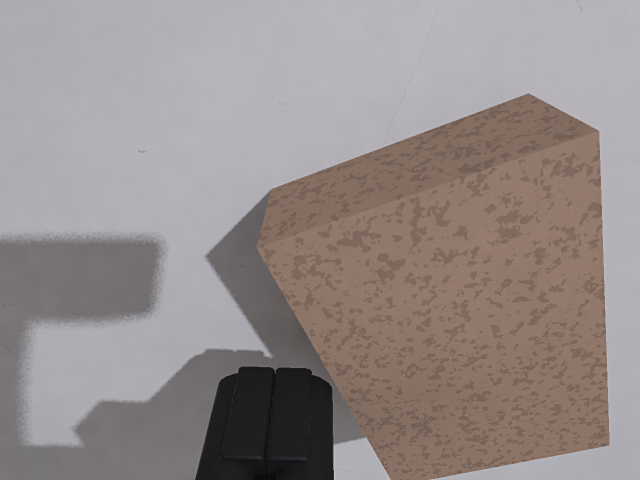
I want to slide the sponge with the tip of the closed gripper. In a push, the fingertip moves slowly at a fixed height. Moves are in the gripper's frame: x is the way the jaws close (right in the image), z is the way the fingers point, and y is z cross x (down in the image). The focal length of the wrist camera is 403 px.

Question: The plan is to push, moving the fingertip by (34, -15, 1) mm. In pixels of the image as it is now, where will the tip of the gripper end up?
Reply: (395, 362)

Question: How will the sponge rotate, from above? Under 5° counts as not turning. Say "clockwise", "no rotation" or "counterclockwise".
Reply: no rotation

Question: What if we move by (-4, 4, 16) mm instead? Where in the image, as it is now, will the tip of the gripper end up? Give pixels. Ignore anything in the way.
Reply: (268, 356)

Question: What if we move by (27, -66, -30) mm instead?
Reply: (435, 318)

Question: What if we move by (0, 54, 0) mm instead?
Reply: (280, 475)
